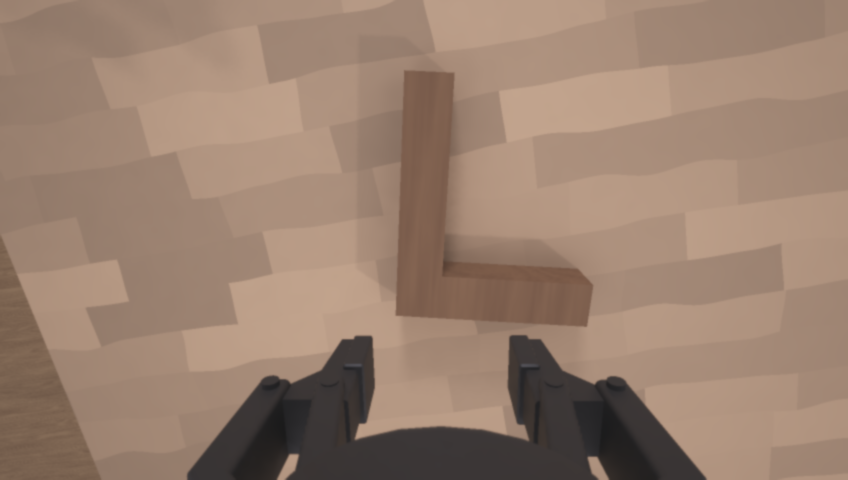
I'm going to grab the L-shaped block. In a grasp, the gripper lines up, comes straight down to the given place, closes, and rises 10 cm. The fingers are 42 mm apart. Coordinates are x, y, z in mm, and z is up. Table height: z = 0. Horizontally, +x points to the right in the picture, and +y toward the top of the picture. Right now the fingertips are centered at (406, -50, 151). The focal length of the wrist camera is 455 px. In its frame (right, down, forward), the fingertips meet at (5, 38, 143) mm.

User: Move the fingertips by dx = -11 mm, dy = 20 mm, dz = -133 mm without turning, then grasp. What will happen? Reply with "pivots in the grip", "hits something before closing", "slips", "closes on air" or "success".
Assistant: success
